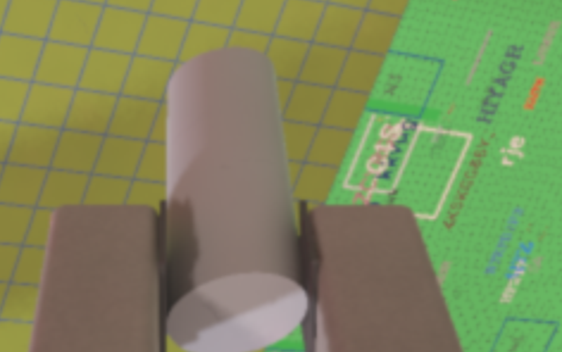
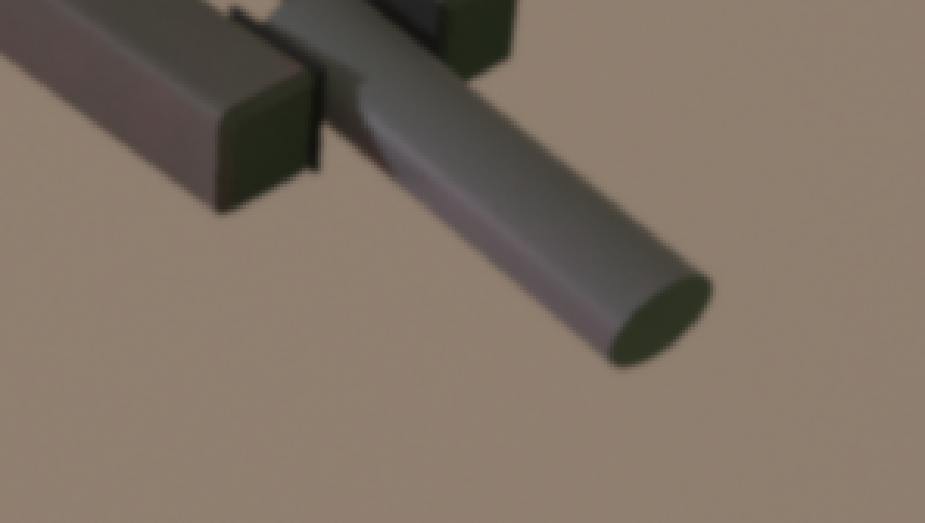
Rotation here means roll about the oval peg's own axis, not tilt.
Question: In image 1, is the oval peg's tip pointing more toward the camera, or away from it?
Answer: away

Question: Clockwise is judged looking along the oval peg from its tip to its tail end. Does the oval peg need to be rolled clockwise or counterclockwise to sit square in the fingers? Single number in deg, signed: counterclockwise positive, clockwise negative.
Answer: 20
